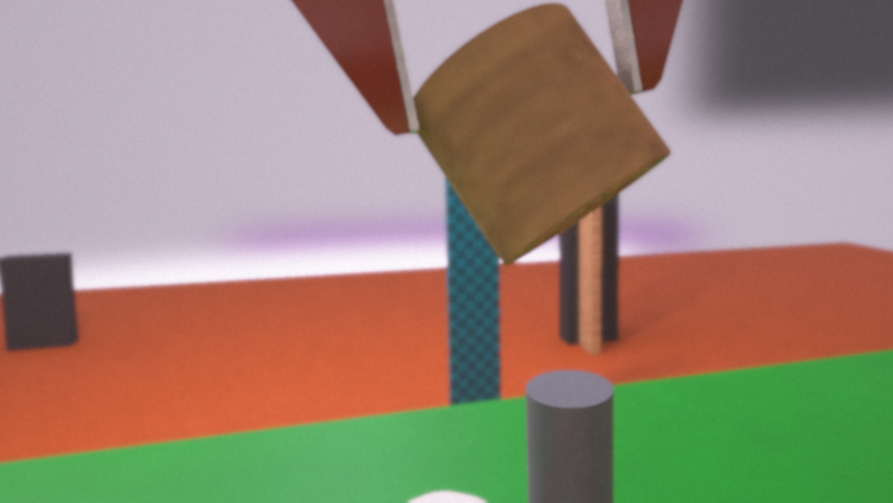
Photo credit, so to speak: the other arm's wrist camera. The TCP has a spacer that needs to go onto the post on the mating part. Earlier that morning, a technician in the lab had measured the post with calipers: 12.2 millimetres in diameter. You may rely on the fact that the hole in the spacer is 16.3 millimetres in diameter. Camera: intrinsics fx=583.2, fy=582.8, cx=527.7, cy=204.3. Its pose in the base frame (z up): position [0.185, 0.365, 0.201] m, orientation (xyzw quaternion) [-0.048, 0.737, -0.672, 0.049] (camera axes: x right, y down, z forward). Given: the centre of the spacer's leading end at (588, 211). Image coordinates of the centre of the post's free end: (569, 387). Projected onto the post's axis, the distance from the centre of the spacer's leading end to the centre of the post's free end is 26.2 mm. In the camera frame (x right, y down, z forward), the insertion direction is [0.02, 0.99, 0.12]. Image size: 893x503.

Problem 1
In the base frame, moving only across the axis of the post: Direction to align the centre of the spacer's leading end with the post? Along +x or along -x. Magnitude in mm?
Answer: 3 mm +x
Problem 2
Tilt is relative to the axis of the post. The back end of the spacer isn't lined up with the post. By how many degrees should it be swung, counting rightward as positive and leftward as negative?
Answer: +34°
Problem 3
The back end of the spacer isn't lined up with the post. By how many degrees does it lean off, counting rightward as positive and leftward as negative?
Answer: -34°
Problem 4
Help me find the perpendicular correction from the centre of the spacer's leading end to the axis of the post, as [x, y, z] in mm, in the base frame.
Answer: [3.1, -9.5, 0.3]
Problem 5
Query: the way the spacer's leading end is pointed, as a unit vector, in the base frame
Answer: [-0.57, 0.10, -0.81]
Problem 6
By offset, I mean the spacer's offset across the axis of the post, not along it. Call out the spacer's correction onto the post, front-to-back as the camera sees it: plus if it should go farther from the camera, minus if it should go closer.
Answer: +10 mm
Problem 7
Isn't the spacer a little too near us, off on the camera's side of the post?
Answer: Yes
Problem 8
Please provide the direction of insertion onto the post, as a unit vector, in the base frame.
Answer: [-0.01, -0.03, -1.00]
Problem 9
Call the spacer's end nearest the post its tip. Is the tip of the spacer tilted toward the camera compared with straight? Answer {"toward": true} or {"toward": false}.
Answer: {"toward": true}
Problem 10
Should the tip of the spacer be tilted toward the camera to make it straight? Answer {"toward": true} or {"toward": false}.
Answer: {"toward": false}
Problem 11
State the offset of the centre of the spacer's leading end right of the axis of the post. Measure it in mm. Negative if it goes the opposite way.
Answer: 3
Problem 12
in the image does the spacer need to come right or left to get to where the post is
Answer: left
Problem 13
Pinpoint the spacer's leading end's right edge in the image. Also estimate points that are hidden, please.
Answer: (670, 154)
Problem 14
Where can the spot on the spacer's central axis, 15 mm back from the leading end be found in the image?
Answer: (517, 108)
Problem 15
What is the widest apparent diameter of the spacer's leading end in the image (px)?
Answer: 202
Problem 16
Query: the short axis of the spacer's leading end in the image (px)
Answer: 9
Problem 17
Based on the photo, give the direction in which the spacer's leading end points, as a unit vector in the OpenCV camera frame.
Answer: [0.56, 0.82, -0.11]
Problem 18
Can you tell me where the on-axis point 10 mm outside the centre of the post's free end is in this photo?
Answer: (568, 318)
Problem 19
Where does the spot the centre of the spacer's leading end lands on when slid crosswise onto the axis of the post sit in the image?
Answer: (567, 201)
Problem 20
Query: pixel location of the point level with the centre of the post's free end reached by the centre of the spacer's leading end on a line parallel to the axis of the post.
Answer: (589, 421)
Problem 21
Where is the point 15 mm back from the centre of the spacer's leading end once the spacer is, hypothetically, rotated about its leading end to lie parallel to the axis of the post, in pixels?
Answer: (587, 81)
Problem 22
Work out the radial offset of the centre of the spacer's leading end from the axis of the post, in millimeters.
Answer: 10
